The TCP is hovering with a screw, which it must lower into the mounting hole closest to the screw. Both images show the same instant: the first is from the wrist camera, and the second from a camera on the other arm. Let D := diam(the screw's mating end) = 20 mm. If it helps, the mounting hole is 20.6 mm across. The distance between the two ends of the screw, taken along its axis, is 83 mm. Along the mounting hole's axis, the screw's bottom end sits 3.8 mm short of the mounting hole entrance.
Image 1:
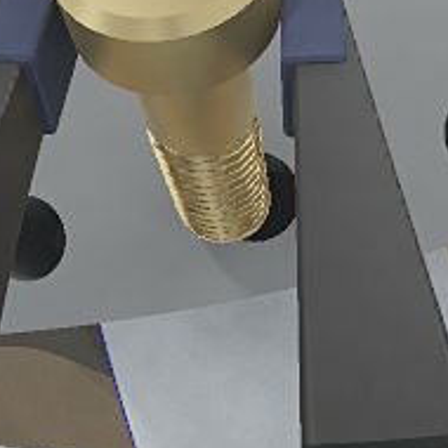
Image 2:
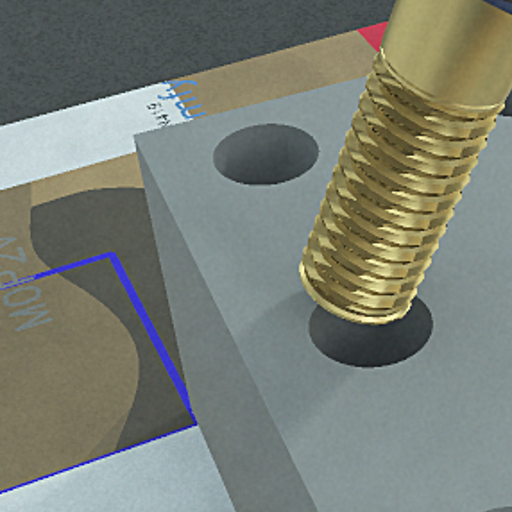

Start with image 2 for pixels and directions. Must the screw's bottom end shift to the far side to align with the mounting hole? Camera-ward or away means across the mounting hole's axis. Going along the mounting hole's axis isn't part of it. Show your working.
Tip at (353, 286), mounting hole at (370, 324)
Gap along the axis ≈ 3.8 mm
Pushed straight in, it lands at (354, 304)
Its miss has a component of 21.0 px to the far side
Scale that way ≈ 4.0 px/mm
Offset = 21.0 / 4.0 = 5.2 mm
Answer: No

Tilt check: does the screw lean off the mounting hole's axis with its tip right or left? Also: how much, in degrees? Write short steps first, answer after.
Tip at (353, 286)
30 mm back along its center line: (417, 132)
If it were straight, that would be at (345, 126)
The difference has a component of 72.7 px right
At about 6.83 px/mm, that's 72.7 / 6.83 = 10.6 mm
Its back end leans asin(10.6 / 30) = 21° that way, so its tip points left
Answer: 21° left

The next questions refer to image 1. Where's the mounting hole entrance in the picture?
(252, 196)

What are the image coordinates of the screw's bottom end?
(224, 203)

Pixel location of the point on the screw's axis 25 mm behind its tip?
(210, 149)

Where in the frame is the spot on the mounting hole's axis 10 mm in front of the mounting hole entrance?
(247, 193)

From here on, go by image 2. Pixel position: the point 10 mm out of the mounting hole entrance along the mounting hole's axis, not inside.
(368, 276)

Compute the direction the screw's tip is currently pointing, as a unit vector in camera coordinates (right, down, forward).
[-0.32, 0.63, 0.71]

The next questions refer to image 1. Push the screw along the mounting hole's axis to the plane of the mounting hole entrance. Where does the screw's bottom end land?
(227, 204)

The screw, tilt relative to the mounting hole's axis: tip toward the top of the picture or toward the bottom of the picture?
Down
